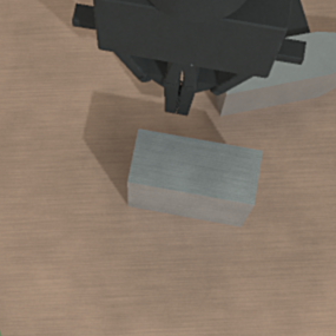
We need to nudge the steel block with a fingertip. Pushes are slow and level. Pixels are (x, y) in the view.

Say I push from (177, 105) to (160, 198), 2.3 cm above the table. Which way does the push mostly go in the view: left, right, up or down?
down

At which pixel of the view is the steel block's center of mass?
(192, 180)

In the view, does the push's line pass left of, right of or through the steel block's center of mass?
Left of it

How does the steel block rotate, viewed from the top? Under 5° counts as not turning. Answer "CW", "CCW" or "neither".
CCW
